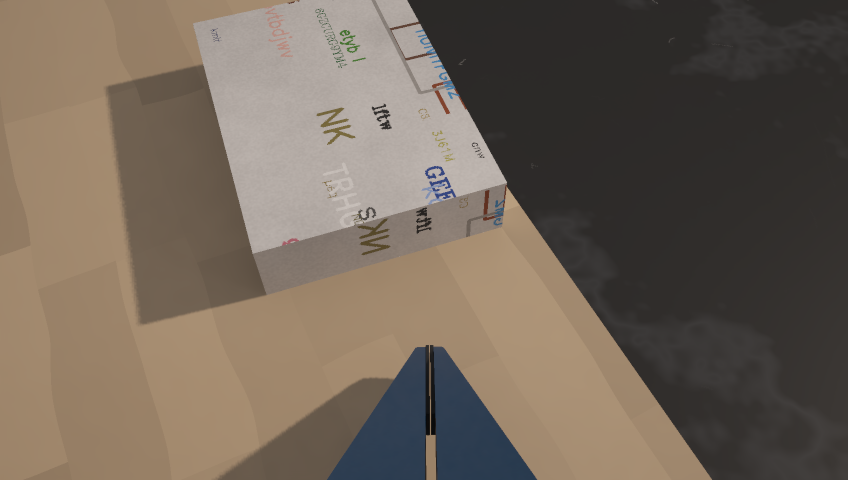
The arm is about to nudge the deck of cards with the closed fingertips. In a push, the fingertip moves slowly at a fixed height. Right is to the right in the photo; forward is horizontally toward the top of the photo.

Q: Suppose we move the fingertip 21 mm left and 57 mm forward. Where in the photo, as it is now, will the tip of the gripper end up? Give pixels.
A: [352, 167]

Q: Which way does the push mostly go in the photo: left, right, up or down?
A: up

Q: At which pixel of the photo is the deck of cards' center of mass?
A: [338, 119]

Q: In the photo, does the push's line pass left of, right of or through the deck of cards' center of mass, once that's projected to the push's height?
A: Through it

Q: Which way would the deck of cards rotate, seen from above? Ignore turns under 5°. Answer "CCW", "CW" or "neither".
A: neither
